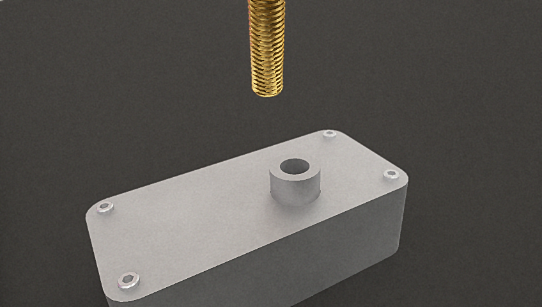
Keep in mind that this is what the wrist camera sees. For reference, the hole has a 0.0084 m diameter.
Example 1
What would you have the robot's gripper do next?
Tilt the gripped screw's tail end 2.8° to the left and 18.6° away from the viewer, pivoting on its tip. Shift the gripped screw 6.5 mm to the right and 1.3 mm toward the viewer. Then guide it straight in.
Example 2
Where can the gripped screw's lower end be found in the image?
(267, 87)
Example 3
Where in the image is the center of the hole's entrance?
(294, 166)
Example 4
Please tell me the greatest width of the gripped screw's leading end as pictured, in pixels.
30 px
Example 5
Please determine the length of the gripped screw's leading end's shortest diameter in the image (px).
20 px
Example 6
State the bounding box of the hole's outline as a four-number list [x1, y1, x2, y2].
[279, 158, 309, 174]
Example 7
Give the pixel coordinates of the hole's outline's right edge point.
(309, 165)
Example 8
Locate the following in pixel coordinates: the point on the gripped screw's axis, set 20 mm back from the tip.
(266, 16)
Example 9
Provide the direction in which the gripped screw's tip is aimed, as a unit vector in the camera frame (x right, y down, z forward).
[0.00, 0.65, 0.76]
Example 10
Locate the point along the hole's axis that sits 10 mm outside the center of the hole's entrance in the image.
(294, 134)
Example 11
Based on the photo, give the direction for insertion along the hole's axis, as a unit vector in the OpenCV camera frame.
[0.05, 0.86, 0.51]
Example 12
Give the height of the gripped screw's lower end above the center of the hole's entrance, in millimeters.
23.2 mm
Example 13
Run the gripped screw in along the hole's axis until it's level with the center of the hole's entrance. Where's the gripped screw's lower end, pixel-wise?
(271, 164)
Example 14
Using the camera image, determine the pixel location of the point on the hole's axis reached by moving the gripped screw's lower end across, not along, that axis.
(292, 88)
